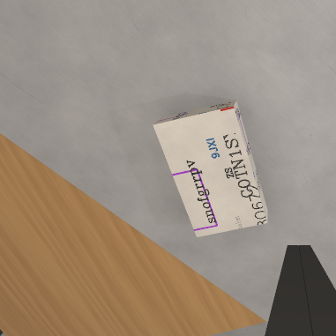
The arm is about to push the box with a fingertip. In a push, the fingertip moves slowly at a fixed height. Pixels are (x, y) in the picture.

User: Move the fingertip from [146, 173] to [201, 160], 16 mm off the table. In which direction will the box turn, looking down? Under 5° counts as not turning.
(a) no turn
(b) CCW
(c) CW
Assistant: c
